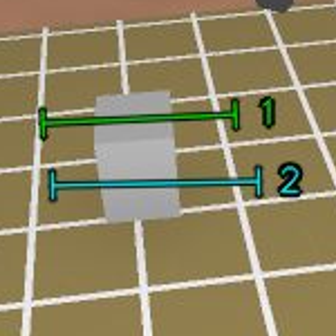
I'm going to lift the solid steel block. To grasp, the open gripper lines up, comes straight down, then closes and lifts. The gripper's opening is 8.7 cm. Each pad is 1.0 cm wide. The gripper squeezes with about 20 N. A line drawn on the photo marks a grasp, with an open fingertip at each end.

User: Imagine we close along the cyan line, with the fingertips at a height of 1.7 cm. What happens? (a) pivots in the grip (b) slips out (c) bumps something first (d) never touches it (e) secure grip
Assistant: e
